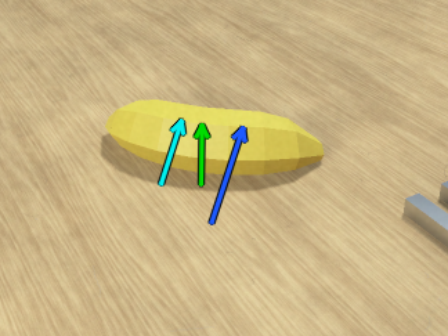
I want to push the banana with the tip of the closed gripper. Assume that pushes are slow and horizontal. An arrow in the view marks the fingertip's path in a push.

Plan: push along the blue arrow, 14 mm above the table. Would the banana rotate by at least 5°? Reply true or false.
true
